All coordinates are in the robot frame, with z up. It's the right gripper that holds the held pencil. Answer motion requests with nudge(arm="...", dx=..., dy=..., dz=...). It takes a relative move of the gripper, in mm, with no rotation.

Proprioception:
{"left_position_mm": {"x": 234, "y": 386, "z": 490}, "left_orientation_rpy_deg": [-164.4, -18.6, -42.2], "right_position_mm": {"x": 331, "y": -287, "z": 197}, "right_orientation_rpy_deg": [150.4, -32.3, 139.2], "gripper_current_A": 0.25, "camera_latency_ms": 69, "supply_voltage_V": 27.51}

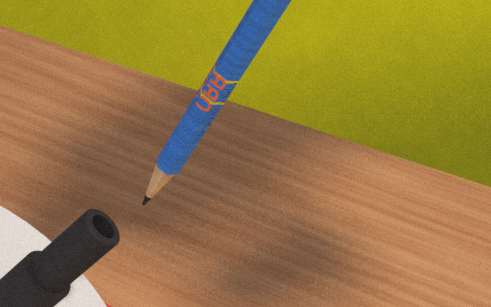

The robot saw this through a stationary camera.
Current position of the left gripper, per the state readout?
{"x": 234, "y": 386, "z": 490}
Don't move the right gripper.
nudge(arm="right", dx=0, dy=0, dz=0)
